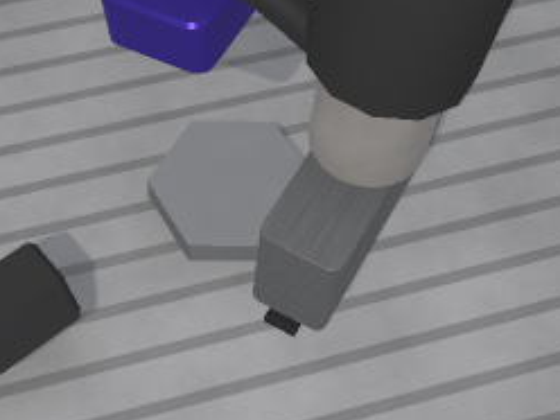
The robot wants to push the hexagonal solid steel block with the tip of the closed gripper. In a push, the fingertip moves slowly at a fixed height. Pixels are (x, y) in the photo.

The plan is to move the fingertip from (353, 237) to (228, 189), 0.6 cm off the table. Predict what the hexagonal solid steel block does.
It slides along with almost no turn.
